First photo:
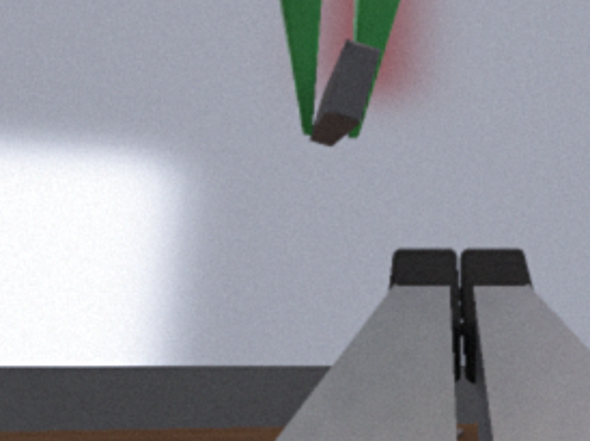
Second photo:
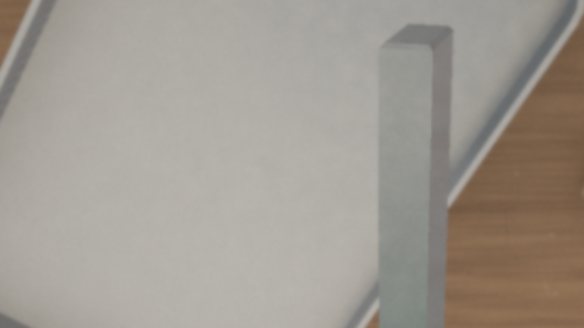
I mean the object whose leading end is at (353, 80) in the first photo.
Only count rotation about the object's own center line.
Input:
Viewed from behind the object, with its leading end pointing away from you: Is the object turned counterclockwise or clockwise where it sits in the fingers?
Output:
counterclockwise
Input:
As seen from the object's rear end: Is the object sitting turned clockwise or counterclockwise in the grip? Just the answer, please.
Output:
counterclockwise
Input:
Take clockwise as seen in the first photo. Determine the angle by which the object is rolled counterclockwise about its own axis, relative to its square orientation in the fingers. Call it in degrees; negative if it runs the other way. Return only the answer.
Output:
-13
